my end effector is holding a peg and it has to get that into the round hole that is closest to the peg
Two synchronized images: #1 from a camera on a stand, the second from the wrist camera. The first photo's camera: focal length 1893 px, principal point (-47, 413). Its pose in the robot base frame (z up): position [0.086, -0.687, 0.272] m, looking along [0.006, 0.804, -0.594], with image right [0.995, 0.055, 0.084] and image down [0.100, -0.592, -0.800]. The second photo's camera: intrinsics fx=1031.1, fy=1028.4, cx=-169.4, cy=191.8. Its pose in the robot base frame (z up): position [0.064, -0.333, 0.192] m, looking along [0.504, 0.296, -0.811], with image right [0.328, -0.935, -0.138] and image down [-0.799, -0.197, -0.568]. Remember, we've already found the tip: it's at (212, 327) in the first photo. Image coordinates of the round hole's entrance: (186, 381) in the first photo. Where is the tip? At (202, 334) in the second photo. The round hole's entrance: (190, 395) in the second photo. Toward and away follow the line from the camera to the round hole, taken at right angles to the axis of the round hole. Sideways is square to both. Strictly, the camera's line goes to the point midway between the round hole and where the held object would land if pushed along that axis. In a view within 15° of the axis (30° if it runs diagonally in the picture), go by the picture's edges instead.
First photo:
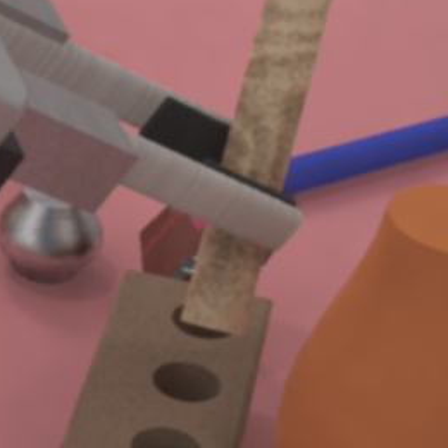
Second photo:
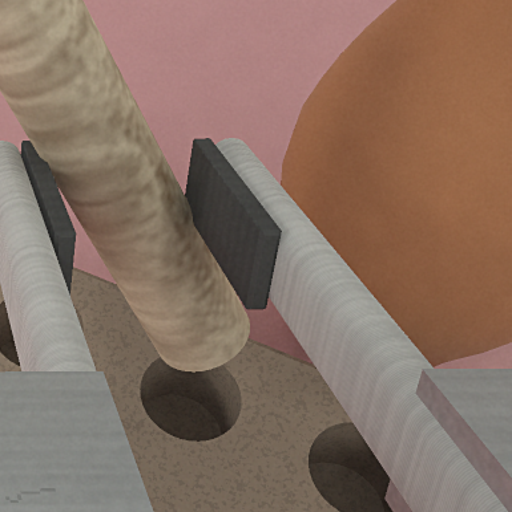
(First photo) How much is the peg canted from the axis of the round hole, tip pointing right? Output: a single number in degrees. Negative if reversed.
-3
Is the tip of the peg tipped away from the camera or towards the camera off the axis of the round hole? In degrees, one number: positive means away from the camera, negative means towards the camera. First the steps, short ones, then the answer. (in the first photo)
If it were straight, the peg would be seen about 57° from end-on
It's seen about 88° from end-on
Its upper end leans 88 - 57 = 31° away from the camera, so its tip points towards the camera
=> -31
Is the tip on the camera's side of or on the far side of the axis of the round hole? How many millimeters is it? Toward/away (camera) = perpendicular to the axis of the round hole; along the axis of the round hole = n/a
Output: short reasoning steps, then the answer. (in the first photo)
The first photo: tip at (212, 327), round hole at (186, 381)
The second photo: tip at (202, 334), round hole at (190, 395)
Let g be the gap along the axis, d the offset away from the first photo's camera, and s the offset to the right in the first photo
s ≈ 3.1 mm
In the first photo it looks 12.6 mm out along the axis: 0.82 g + 0.57 d = 12.6
In the second photo it looks -1.3 mm across the axis (right is positive): -1.0 d + 0.01 s = -1.3
Solving: g = 14.4 mm, d = 1.3 mm
=> Far side, 1.3 mm
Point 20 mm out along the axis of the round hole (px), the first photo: (201, 306)
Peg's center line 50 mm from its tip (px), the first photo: (271, 100)
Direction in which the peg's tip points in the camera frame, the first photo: [-0.24, 0.96, 0.12]
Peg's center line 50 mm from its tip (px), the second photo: (60, 82)
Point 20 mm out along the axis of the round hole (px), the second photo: (210, 337)
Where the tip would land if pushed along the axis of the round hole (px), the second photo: (188, 375)
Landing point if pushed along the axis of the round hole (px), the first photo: (201, 381)
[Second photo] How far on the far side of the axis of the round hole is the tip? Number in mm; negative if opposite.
3.2
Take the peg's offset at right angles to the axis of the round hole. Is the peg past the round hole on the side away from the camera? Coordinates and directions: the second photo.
Yes
